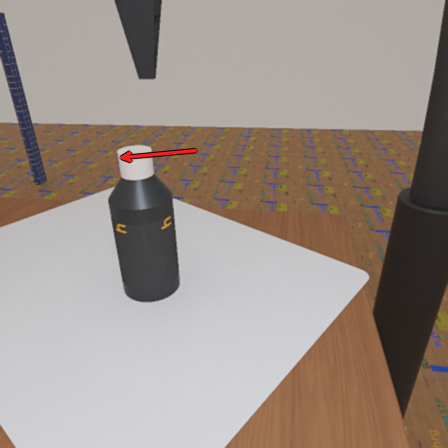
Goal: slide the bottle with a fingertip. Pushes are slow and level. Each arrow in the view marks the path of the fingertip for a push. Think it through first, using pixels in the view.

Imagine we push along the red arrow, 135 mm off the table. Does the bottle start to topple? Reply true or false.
Center of mass: [145, 234]
Path: [195, 150] to [122, 157]
The push is 135 mm up, and the edge of the base is 28 mm past the center of mass.
Tipping takes table friction over about 0.2, and most tables have more.
Answer: true
